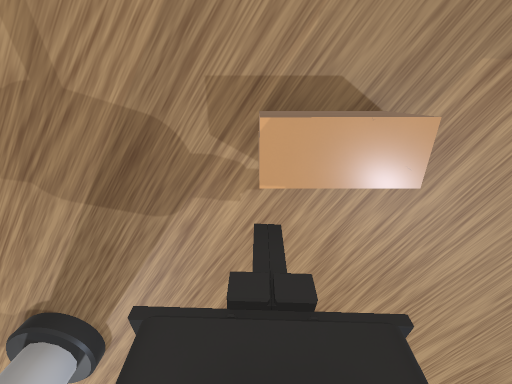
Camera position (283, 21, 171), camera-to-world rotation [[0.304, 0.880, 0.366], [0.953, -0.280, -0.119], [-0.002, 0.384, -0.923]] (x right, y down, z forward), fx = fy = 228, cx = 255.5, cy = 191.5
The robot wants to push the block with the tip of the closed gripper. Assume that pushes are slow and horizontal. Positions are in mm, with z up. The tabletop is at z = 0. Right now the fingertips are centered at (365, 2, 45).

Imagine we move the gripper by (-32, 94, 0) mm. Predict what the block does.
It slides, and turns counterclockwise by about 25° (seen from above).

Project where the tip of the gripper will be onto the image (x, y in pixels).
(411, 145)

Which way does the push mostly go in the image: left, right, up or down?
right
